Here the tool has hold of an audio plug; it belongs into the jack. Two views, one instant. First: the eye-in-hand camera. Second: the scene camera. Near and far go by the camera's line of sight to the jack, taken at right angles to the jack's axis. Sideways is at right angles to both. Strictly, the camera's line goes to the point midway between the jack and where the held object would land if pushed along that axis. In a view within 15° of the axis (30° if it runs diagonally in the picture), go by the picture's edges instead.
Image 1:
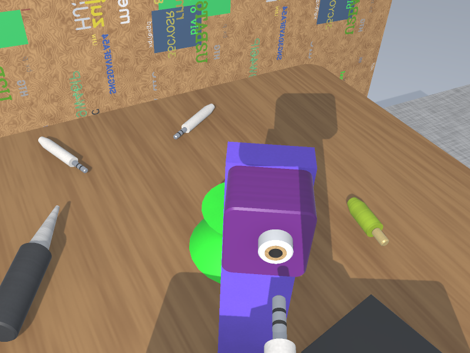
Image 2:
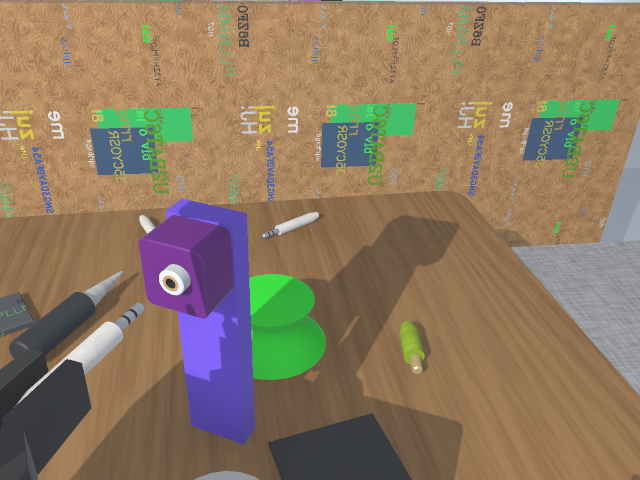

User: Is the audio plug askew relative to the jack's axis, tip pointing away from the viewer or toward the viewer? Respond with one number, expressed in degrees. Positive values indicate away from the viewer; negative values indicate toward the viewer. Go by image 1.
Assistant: 0
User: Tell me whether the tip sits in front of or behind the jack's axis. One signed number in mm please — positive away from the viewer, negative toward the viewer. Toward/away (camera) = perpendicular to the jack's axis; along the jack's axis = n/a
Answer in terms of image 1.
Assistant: -2
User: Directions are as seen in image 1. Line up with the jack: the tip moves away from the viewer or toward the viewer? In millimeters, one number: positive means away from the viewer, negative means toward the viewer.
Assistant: +2
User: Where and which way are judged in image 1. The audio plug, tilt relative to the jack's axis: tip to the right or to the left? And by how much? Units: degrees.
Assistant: 0 degrees
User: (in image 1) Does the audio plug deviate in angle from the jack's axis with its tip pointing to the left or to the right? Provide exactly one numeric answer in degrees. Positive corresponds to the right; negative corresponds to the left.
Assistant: 0
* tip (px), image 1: (278, 297)
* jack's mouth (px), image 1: (275, 253)
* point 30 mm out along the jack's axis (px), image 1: (277, 347)
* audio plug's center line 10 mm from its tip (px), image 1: (279, 332)
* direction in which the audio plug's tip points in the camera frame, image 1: [0.05, -0.64, 0.76]
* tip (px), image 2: (141, 306)
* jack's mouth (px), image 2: (170, 283)
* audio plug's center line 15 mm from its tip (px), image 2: (110, 333)
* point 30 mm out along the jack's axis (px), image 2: (115, 334)
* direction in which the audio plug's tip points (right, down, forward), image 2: [0.37, -0.47, 0.80]
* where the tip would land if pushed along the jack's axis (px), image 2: (170, 278)
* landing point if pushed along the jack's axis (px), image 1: (277, 248)
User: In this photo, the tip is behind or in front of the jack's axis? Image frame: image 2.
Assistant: in front
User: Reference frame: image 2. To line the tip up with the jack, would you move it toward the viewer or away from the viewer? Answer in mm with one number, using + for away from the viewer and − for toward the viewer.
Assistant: +2
